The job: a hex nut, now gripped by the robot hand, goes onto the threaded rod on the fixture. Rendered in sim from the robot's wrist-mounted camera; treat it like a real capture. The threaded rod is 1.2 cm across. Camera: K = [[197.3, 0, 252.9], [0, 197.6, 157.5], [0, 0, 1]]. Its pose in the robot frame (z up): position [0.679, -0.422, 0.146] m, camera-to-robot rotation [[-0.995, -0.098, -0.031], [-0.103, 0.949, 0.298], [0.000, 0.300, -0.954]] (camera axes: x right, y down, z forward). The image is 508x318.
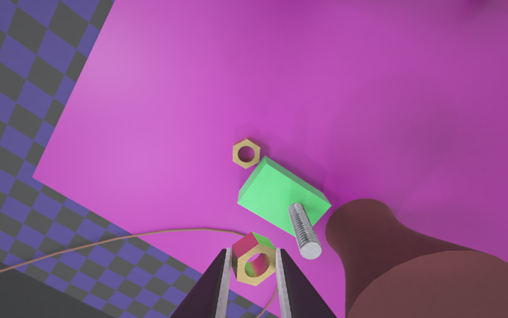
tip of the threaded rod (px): [311, 251]
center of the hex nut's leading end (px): [250, 251]
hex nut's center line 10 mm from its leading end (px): [257, 265]
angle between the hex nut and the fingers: 21 degrees
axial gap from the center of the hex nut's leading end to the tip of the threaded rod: 5.2 mm
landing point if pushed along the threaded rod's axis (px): [250, 243]
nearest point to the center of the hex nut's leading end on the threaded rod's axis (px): [314, 258]
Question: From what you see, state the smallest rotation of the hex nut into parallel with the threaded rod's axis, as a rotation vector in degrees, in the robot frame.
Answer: [-7, 20, 0]
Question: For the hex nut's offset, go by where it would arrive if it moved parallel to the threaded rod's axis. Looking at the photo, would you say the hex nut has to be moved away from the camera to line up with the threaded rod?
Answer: Yes
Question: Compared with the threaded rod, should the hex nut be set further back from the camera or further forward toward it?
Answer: Further back
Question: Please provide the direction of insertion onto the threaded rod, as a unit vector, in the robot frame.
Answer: [0.00, 0.00, -1.00]
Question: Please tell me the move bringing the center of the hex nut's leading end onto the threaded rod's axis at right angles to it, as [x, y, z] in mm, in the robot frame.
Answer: [-33.1, 1.5, 0.0]
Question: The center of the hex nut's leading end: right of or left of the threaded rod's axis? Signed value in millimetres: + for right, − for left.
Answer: -31.3
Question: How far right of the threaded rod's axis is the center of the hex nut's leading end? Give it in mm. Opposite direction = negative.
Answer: -31.3
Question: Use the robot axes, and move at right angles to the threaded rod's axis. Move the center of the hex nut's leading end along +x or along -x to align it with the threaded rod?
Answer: -x
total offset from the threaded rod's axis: 33.1 mm
